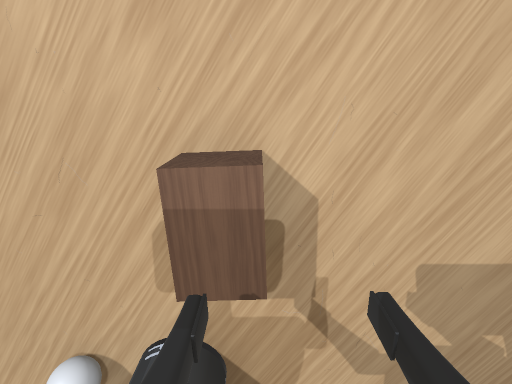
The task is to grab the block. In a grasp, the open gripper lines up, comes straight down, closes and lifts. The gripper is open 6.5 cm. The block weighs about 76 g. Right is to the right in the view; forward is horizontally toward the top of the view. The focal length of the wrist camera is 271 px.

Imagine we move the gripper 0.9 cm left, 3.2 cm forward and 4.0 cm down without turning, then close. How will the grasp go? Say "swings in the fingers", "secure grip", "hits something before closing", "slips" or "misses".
hits something before closing

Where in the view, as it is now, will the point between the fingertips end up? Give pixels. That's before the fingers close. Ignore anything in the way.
[264, 198]
